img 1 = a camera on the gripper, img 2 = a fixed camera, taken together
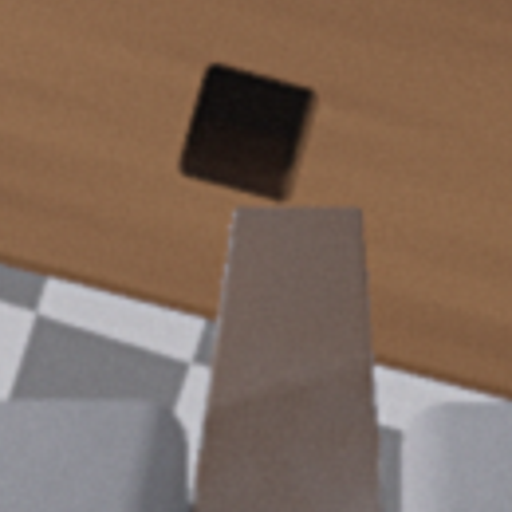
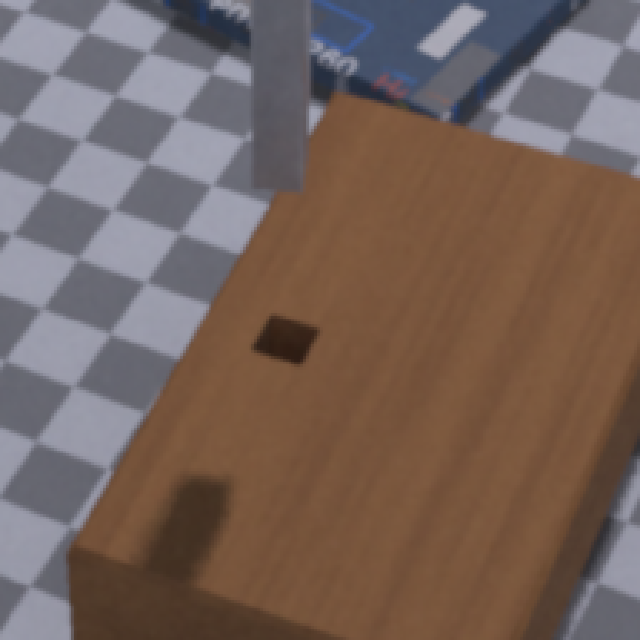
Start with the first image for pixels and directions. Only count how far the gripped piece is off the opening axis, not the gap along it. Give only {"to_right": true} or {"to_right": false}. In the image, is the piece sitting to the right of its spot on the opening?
{"to_right": true}
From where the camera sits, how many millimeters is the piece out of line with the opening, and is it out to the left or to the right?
3.9 mm, to the right
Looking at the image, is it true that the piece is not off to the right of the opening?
No
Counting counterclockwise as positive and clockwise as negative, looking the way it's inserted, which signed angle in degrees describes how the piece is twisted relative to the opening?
15.3°
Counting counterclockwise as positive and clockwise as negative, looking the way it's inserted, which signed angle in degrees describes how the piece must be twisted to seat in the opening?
-15.3°
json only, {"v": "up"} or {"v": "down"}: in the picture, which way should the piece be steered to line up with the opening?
{"v": "up"}
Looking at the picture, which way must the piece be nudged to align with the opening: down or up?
Up
